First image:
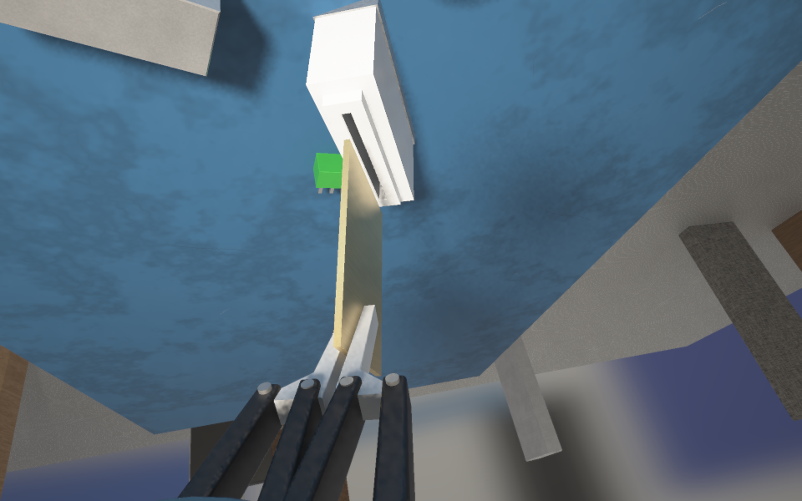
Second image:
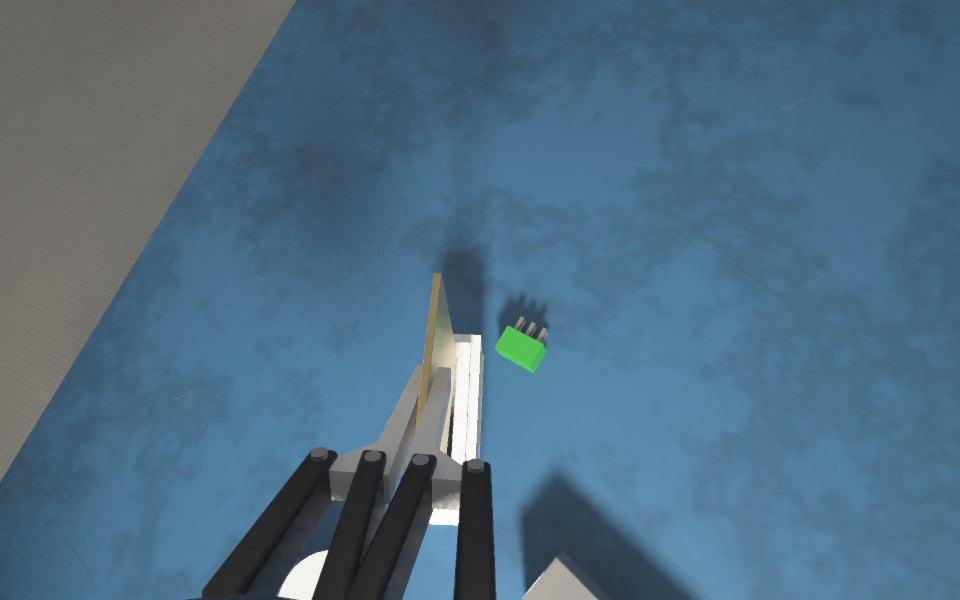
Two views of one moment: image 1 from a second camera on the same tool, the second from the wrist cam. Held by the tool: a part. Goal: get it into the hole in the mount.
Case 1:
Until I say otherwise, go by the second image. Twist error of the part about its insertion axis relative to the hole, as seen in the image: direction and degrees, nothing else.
clockwise 2°
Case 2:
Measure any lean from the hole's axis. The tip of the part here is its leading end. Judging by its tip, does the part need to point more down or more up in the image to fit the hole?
up
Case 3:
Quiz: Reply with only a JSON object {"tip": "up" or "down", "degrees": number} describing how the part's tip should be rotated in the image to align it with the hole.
{"tip": "up", "degrees": 3}
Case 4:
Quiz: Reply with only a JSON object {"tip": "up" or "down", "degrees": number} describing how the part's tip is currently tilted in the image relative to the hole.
{"tip": "down", "degrees": 3}
